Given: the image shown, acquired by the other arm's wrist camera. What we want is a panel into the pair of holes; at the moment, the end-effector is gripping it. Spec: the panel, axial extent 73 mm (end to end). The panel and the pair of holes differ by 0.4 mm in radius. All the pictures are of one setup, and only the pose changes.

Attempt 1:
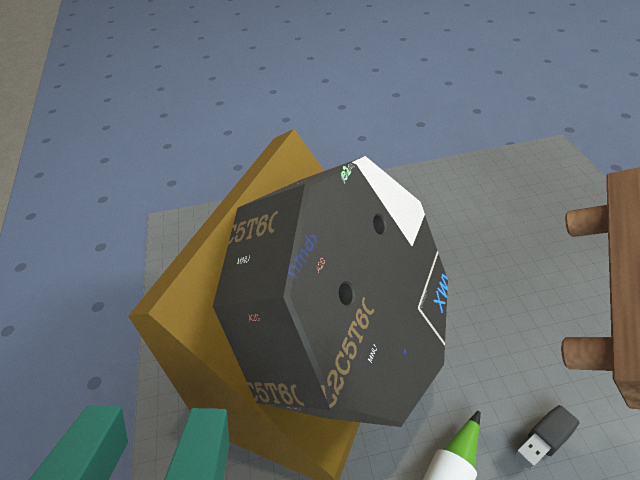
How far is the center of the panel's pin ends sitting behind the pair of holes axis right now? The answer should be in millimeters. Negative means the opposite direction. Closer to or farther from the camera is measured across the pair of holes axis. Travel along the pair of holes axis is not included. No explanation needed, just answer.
-17
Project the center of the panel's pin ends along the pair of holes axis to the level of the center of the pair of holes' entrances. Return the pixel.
(340, 305)

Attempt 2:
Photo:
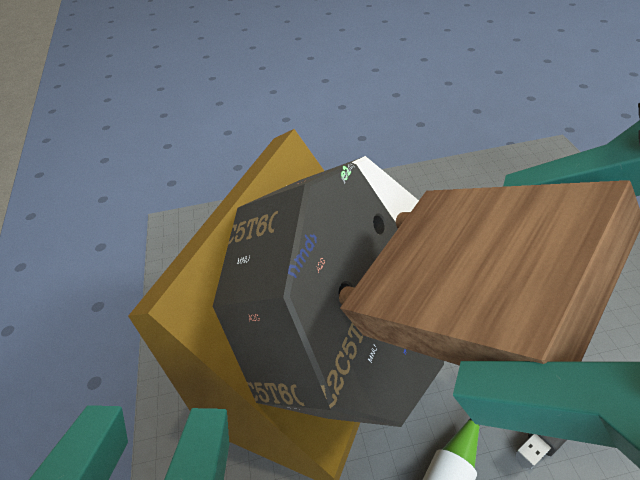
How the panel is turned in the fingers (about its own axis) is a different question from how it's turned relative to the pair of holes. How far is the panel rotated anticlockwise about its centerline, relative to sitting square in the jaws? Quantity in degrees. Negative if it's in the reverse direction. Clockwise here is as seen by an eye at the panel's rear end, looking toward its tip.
0
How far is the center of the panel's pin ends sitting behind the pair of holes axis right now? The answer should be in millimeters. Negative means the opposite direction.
-5
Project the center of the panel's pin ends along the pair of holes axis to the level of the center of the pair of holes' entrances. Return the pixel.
(357, 260)

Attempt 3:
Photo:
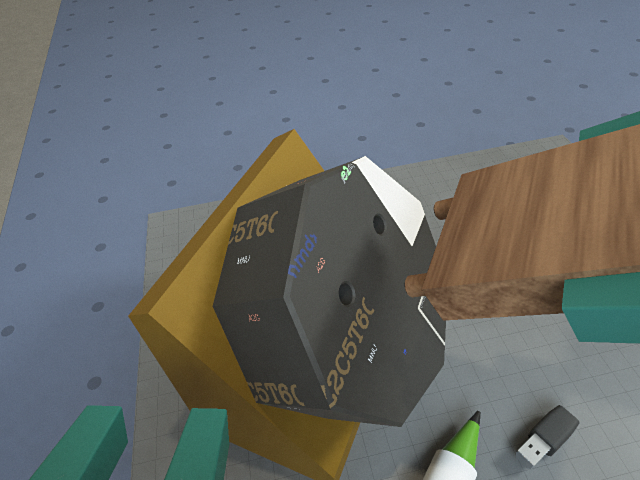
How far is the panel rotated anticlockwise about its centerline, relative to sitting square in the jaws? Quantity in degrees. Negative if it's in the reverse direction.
0
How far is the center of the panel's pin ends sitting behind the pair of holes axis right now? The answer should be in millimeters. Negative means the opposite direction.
0
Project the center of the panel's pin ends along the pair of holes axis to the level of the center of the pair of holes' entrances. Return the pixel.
(364, 257)

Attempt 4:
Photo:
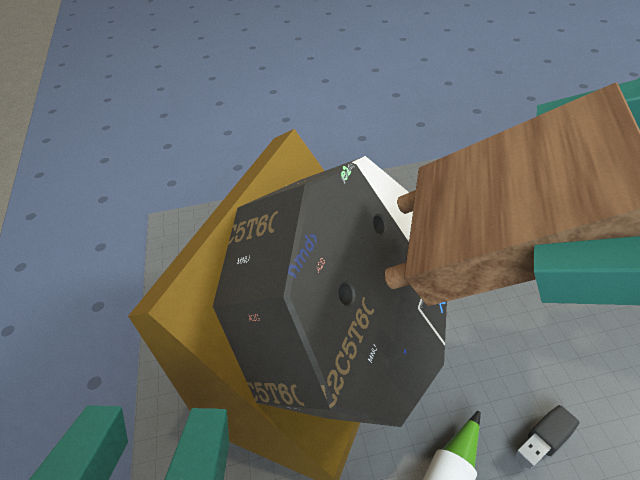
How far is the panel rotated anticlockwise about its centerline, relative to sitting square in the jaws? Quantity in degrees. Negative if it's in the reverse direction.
1
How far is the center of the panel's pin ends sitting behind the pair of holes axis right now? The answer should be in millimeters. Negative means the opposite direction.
-3
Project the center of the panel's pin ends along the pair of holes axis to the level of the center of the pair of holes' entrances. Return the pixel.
(357, 247)

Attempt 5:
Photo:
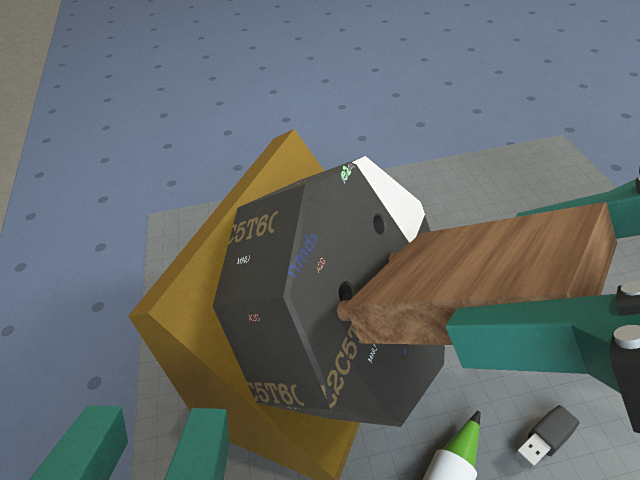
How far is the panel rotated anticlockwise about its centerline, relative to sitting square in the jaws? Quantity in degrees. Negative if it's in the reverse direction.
0
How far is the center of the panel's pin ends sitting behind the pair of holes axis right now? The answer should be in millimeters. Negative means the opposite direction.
-1
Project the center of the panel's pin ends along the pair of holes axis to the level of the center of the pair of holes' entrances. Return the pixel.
(366, 285)

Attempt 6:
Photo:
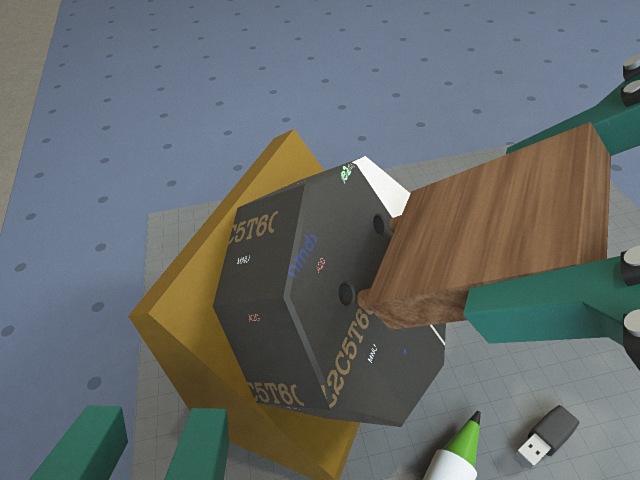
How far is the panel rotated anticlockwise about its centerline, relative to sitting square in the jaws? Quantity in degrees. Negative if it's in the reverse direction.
2
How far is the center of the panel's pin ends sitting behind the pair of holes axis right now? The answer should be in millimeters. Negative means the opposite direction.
2
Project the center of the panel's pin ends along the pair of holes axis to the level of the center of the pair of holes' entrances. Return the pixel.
(368, 263)

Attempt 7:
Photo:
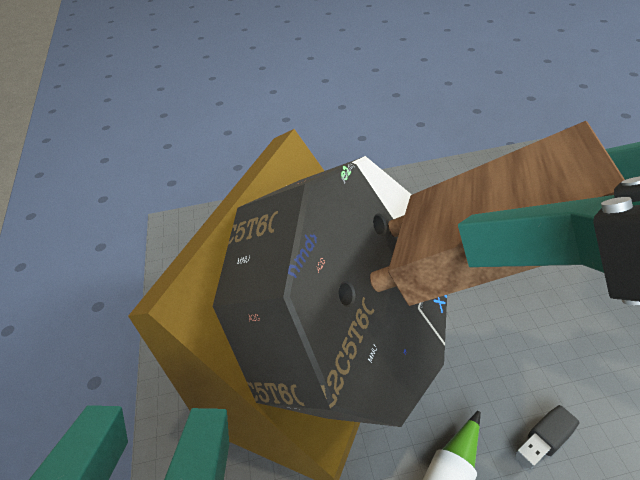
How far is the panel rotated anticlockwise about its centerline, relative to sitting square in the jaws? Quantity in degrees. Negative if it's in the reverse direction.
17
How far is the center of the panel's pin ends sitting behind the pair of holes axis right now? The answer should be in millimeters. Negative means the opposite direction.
0
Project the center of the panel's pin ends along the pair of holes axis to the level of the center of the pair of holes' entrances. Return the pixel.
(364, 257)

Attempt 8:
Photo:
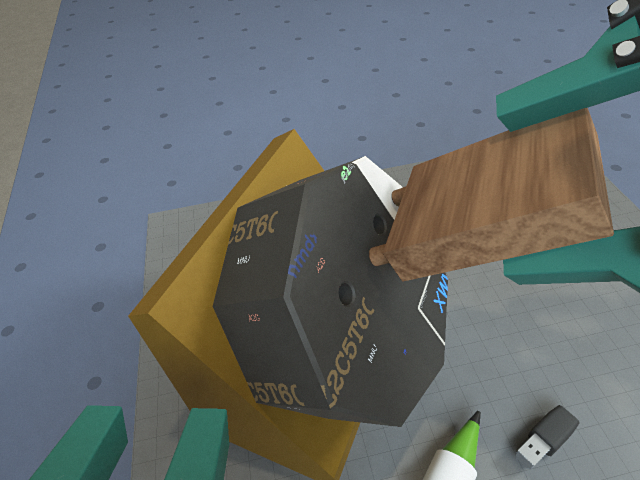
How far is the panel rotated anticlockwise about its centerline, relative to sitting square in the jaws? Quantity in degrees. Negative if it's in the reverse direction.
-29
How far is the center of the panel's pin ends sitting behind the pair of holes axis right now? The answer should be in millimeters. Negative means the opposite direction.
13
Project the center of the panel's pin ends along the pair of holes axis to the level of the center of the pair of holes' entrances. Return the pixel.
(379, 227)
